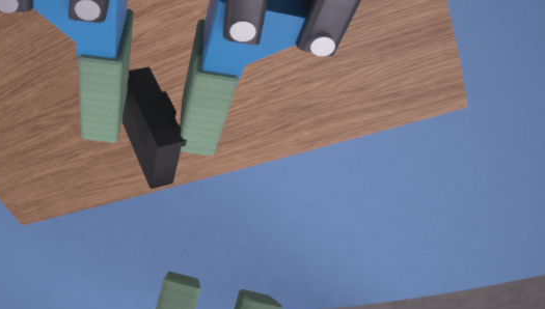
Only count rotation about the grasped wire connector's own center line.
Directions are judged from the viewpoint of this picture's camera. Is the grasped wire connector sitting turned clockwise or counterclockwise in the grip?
counterclockwise
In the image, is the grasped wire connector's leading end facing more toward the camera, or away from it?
away
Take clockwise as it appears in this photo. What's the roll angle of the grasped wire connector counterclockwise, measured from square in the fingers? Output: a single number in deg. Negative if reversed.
26
